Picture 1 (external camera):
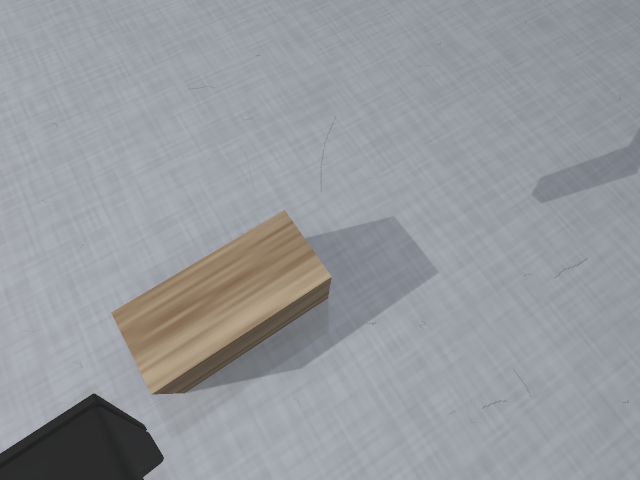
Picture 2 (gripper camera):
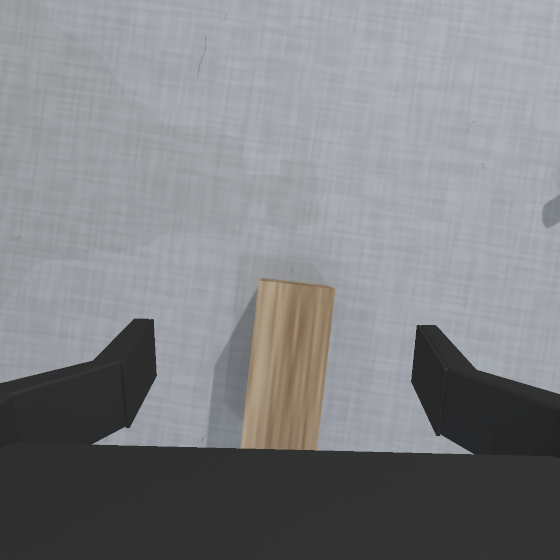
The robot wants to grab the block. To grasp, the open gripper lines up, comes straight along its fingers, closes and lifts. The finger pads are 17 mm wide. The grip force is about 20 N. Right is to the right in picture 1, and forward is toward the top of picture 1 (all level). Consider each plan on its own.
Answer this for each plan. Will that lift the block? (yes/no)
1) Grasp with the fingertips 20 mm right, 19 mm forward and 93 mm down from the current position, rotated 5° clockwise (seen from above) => yes
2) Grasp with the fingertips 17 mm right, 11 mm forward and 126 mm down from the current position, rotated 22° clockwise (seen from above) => yes
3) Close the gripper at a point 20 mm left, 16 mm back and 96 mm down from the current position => no
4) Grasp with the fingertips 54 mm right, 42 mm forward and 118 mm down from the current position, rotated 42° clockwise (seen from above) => no
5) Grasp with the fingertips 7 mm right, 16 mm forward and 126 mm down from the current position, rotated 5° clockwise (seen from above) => yes
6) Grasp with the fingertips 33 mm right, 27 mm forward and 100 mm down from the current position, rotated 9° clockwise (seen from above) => yes
